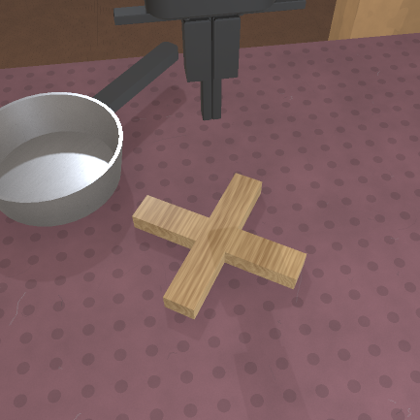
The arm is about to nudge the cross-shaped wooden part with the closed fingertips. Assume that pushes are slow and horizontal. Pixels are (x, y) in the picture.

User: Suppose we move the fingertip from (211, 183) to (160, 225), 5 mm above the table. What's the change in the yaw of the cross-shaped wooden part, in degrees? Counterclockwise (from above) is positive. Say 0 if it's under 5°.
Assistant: 18

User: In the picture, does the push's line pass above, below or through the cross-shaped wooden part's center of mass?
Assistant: Above it

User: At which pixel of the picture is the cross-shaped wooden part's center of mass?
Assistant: (216, 239)

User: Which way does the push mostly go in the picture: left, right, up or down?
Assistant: left
